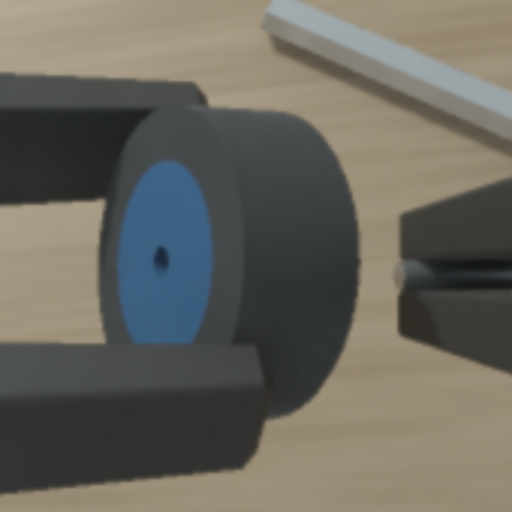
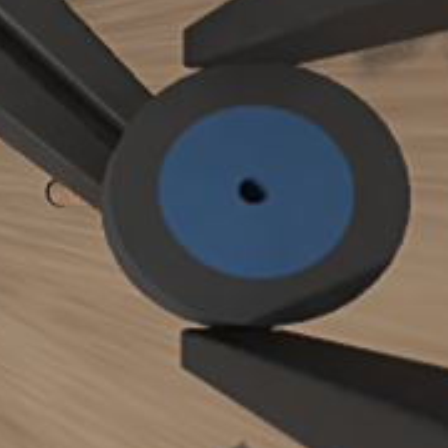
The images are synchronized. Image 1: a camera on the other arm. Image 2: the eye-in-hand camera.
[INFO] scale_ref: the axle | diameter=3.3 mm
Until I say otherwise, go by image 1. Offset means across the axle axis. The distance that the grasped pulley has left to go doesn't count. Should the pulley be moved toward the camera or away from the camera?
toward the camera
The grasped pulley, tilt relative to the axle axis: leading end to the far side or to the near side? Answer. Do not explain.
far side
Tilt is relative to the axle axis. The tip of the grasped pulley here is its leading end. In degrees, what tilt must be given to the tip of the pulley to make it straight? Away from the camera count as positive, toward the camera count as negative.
-17°
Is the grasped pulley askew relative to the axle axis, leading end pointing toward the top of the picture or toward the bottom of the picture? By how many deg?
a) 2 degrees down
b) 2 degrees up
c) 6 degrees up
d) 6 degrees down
a
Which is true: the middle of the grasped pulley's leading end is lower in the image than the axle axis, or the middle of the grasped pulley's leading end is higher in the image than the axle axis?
higher
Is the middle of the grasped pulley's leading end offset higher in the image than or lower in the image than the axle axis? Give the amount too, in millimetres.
higher, 1 mm
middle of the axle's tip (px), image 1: [398, 275]
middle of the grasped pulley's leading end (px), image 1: [268, 265]
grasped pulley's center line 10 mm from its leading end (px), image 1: [189, 263]
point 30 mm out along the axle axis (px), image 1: [131, 278]
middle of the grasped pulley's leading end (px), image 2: [230, 207]
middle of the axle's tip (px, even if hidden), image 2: [183, 190]
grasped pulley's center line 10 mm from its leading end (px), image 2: [247, 195]
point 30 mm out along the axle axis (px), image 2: [286, 188]
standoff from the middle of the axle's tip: 14 mm
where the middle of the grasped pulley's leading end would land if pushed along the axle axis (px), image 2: [188, 206]
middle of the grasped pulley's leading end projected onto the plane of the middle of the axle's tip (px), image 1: [391, 264]
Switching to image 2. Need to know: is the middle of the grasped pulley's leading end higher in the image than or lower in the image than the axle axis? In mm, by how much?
lower, 3 mm
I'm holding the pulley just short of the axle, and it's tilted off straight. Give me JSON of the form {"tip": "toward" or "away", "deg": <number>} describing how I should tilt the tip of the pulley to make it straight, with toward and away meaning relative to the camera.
{"tip": "toward", "deg": 14}
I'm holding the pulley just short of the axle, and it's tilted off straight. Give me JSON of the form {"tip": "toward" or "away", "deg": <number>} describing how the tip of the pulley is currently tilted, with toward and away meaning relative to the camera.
{"tip": "away", "deg": 14}
